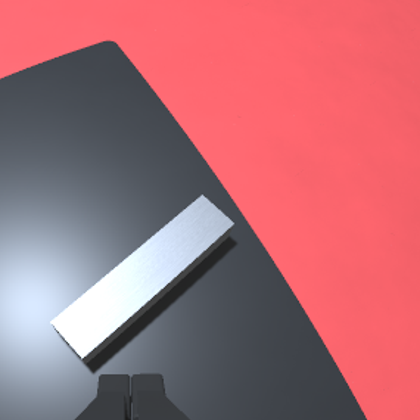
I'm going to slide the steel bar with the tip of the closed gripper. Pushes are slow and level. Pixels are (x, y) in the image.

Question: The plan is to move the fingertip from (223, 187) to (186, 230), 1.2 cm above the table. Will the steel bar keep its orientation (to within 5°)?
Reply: Yes
